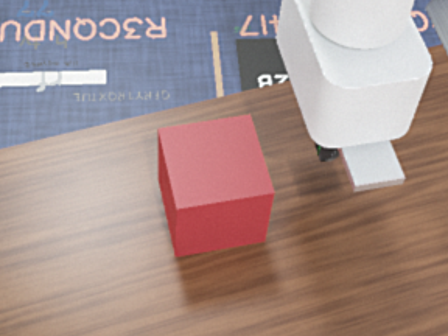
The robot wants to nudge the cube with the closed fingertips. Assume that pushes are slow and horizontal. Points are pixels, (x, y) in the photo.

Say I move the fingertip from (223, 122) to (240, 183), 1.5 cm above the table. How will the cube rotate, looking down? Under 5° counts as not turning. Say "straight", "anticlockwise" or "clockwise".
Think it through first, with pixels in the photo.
In the photo, it goes mostly down.
The center of mass is at (212, 186). Projected to the push's height, it's at (211, 196).
The push's line passes right of the center of mass.
Pushing down, right of the center of mass, turns it clockwise.
Answer: clockwise
